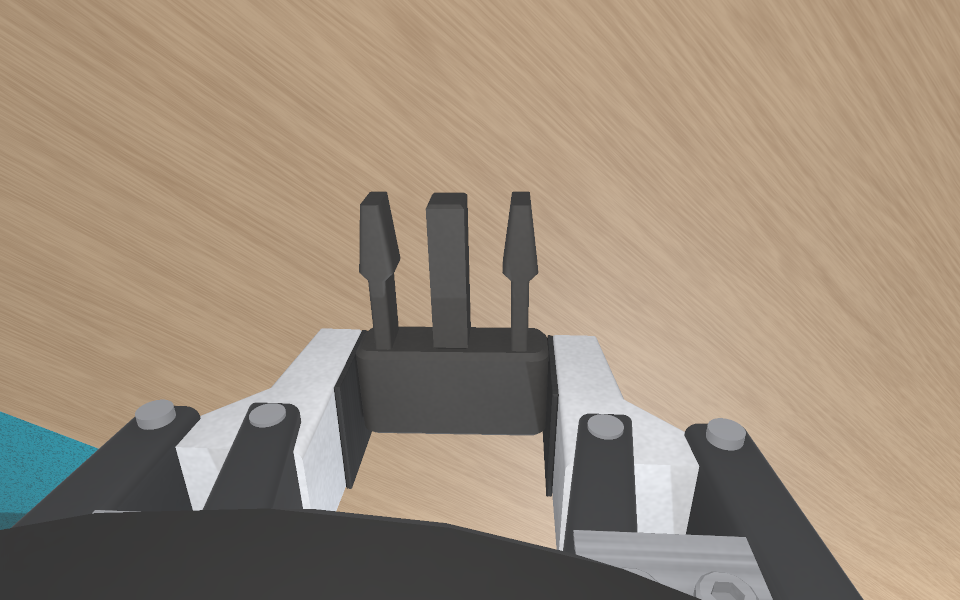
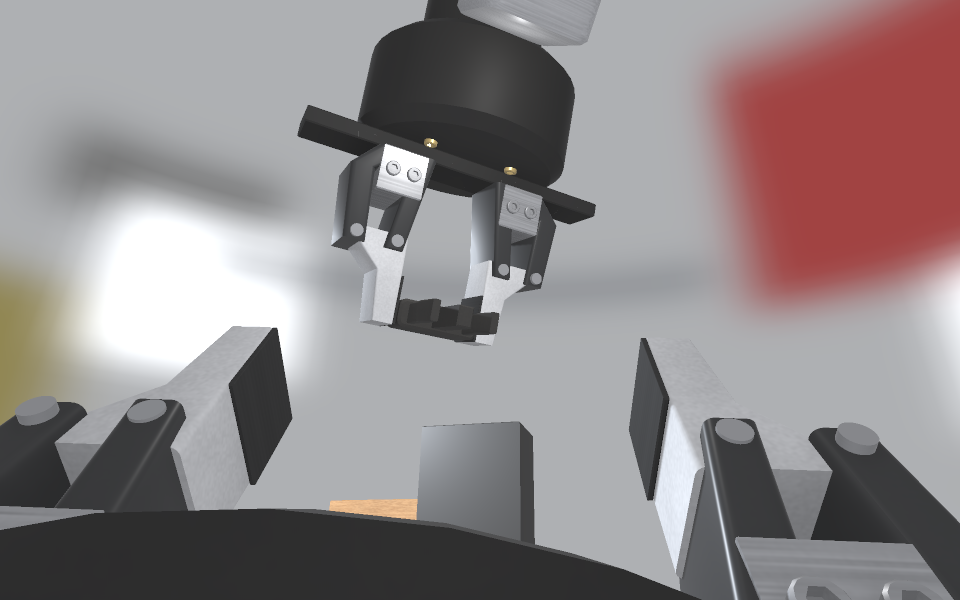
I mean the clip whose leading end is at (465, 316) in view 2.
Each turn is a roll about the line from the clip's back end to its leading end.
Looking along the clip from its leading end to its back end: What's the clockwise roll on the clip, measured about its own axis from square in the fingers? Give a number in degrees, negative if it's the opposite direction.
0
